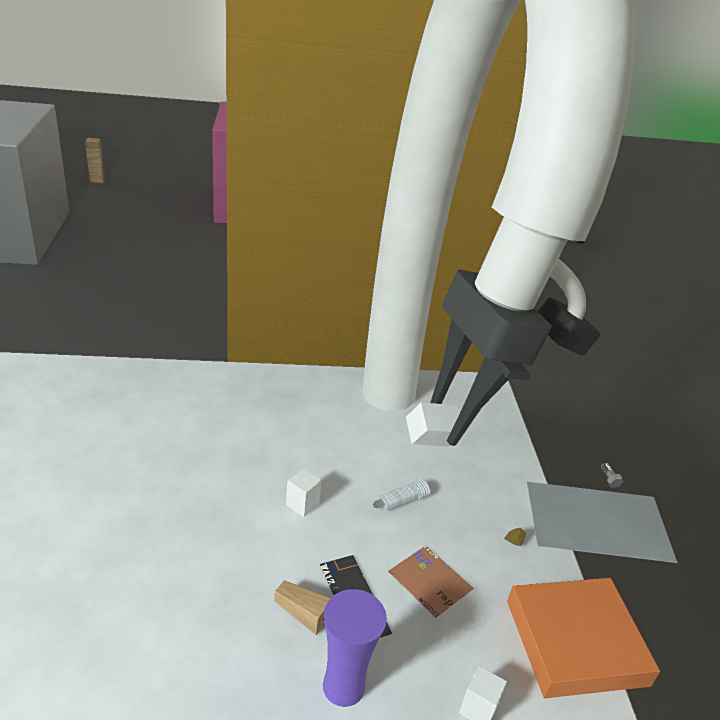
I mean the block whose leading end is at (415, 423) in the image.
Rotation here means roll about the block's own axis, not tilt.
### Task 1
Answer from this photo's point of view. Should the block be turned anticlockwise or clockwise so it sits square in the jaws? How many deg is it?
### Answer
anticlockwise, 25.1 degrees
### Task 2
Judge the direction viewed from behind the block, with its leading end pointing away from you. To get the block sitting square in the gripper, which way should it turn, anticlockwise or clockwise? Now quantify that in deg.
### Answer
clockwise, 25.1 degrees
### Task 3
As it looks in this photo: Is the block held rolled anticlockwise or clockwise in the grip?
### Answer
clockwise
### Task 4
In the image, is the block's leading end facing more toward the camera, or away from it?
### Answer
toward
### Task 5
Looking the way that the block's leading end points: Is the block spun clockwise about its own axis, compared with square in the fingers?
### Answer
no
